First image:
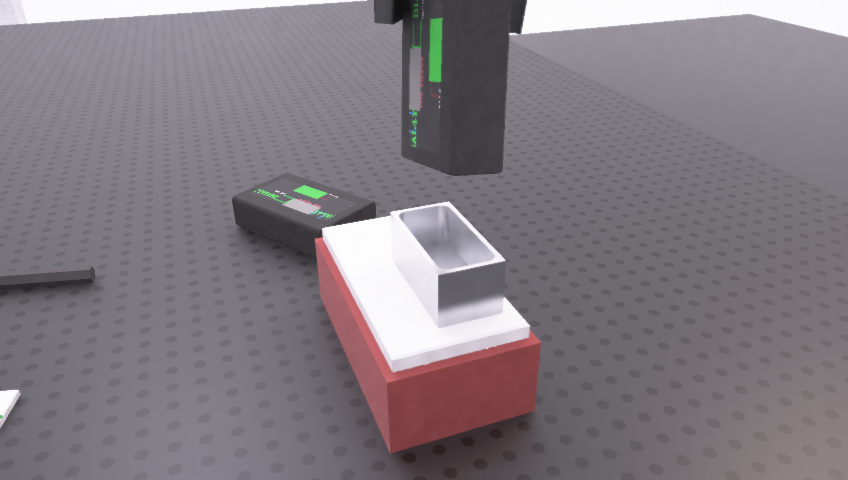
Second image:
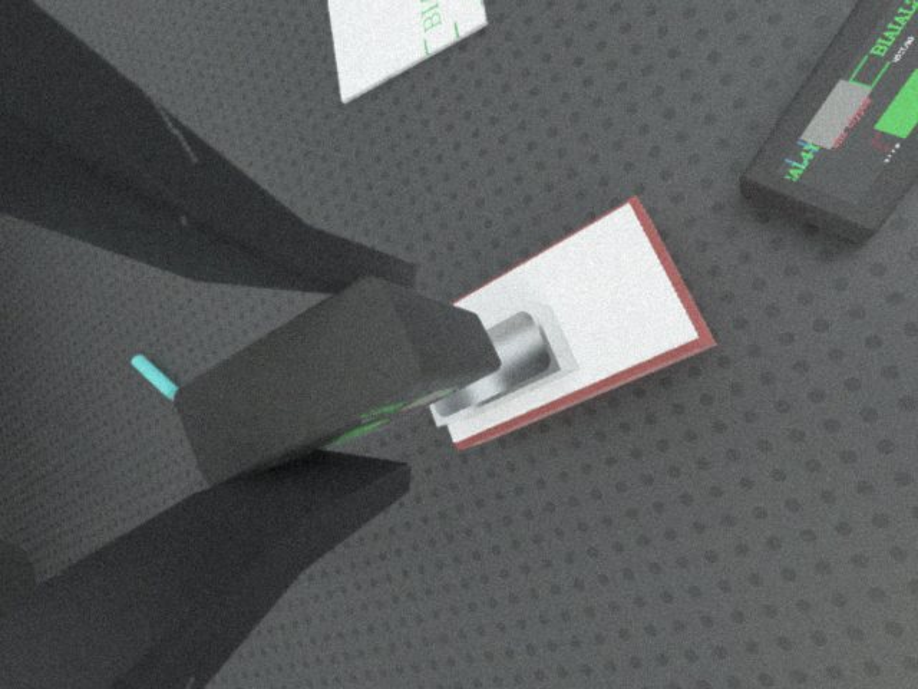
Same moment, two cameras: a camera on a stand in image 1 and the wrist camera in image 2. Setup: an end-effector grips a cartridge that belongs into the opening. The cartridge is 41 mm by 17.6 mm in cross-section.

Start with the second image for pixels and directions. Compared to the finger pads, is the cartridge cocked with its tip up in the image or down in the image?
Down
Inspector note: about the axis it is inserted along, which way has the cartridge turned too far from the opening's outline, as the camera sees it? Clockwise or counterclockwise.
counterclockwise
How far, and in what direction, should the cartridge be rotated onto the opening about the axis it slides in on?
2 degrees clockwise
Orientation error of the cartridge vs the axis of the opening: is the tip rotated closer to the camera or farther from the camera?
Farther
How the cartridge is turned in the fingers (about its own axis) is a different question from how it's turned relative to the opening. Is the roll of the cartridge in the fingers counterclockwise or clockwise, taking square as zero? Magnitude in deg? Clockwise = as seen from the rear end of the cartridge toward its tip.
30° counterclockwise
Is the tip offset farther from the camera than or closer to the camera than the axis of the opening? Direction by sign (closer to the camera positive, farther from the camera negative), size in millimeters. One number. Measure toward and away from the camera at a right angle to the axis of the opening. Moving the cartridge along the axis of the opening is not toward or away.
-4.1
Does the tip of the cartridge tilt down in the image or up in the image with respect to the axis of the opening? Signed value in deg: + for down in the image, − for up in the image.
-1
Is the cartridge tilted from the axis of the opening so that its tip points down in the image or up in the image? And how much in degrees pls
1° up
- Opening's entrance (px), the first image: [444, 234]
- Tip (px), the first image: [448, 164]
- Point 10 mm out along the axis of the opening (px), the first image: [444, 208]
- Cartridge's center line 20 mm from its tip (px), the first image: [450, 99]
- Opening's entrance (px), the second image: [481, 366]
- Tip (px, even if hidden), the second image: [424, 372]
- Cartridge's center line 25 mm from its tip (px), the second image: [388, 375]
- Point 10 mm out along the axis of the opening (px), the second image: [467, 366]
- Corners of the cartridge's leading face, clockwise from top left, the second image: [352, 377], [474, 311], [502, 366], [377, 430]
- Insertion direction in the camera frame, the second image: [0.48, 0.03, 0.88]
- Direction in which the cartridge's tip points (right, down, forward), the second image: [0.26, 0.02, 0.97]
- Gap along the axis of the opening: 27.4 mm
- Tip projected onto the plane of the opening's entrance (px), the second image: [470, 370]
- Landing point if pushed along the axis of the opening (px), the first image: [447, 240]
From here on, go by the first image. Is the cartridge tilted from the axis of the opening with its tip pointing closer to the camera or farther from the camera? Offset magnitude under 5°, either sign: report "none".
Closer
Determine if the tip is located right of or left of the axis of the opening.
Right
